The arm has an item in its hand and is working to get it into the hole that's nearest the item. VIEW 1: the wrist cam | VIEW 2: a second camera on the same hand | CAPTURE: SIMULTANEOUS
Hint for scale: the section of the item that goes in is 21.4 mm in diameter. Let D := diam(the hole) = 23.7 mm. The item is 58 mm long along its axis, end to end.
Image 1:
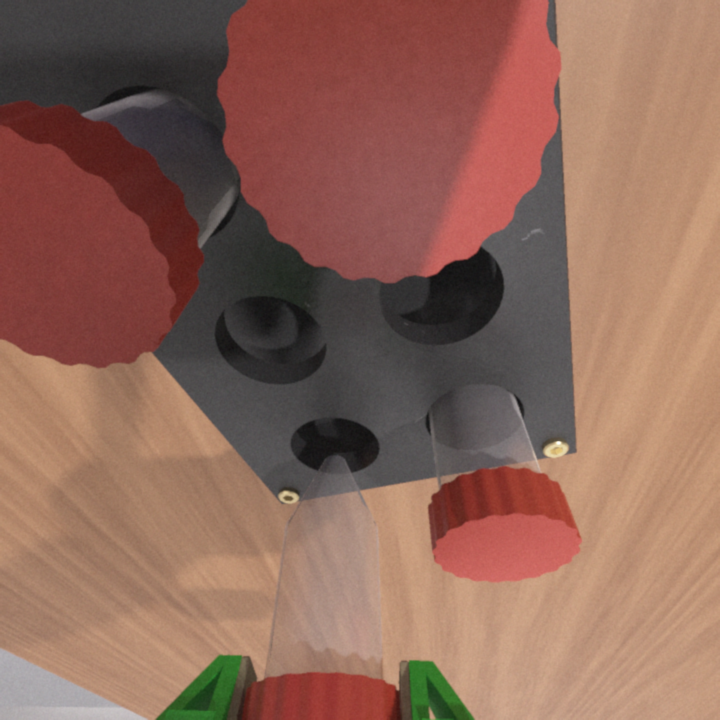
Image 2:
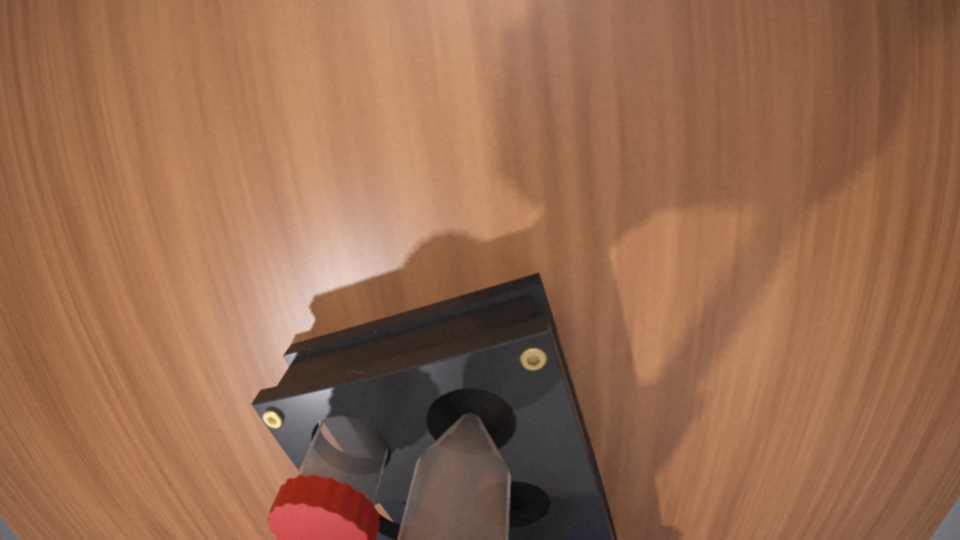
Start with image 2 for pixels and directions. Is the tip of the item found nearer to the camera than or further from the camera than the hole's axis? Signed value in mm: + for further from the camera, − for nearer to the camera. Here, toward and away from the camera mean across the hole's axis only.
-3
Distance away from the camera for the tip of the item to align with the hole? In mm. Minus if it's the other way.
3
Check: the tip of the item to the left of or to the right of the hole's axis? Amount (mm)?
0 mm
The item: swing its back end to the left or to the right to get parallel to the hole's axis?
right
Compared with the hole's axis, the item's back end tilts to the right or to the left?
left
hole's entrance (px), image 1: (335,447)
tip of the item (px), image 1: (335,461)
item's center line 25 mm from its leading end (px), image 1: (330,556)
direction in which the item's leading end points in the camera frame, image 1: [0.00, -0.65, 0.76]
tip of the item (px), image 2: (470,421)
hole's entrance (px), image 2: (471,423)
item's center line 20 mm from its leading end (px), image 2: (462,479)
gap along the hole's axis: 2 mm
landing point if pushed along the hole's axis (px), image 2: (470,415)
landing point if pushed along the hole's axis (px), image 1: (335,454)
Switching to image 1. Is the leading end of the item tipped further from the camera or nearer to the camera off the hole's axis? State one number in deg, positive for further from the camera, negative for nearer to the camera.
0
